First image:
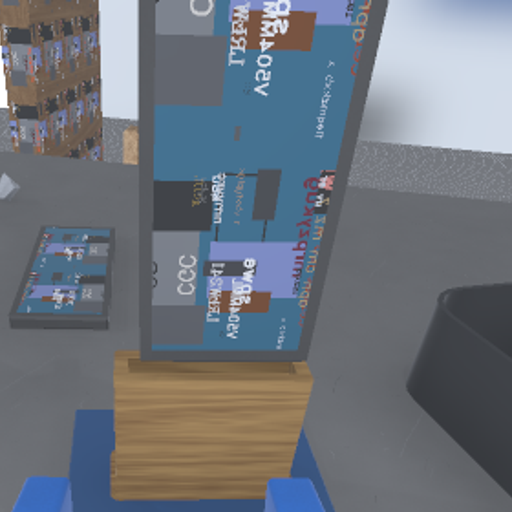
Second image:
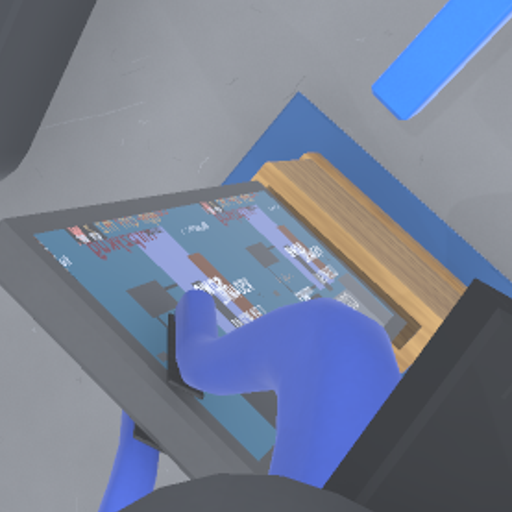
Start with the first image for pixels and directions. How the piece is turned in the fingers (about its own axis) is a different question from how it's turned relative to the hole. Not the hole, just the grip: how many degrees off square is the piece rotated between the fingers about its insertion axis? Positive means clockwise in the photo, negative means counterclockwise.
10°
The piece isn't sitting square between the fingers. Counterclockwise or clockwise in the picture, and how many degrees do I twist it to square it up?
Counterclockwise, 10°
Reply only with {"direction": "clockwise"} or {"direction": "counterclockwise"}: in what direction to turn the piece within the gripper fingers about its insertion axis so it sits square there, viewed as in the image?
{"direction": "counterclockwise"}
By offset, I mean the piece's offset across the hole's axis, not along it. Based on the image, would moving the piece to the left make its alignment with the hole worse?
No
